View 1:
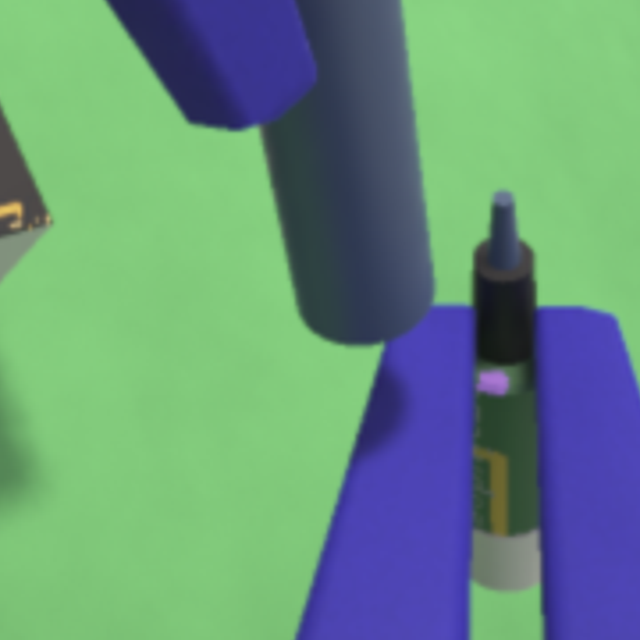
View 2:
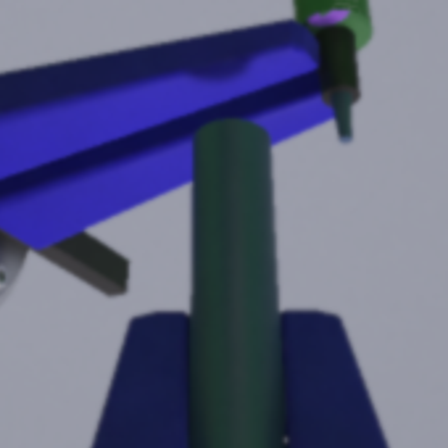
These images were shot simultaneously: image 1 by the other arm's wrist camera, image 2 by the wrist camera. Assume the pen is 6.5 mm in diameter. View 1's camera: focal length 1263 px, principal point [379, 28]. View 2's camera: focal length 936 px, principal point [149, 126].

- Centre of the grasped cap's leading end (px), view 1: [365, 293]
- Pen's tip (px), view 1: [503, 197]
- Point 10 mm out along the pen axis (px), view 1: [502, 113]
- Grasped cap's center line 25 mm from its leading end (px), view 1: [325, 49]
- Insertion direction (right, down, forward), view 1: [0.06, 0.80, 0.59]
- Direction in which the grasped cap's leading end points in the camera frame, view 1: [0.11, 0.81, 0.58]
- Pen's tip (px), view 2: [345, 139]
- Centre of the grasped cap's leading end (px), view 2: [231, 140]
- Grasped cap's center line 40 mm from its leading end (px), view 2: [236, 410]
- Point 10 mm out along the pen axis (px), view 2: [352, 198]
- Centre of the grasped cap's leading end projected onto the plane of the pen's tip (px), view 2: [231, 130]
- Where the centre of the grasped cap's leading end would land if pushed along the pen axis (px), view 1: [367, 308]
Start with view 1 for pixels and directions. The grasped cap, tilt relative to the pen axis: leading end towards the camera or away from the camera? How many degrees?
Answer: Towards, 1.0°
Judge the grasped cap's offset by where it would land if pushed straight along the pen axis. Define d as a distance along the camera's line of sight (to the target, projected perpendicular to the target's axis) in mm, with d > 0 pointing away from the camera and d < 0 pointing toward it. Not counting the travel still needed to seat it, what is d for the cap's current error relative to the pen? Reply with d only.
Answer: -12.2
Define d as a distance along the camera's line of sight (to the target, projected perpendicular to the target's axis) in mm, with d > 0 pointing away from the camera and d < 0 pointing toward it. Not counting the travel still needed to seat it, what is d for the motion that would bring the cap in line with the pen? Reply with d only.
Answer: 12.2
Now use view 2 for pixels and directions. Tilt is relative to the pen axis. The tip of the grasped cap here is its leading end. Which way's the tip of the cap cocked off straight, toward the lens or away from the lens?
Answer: Away
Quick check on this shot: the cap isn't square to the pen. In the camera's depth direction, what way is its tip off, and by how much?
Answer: Away from the camera, 2.7°
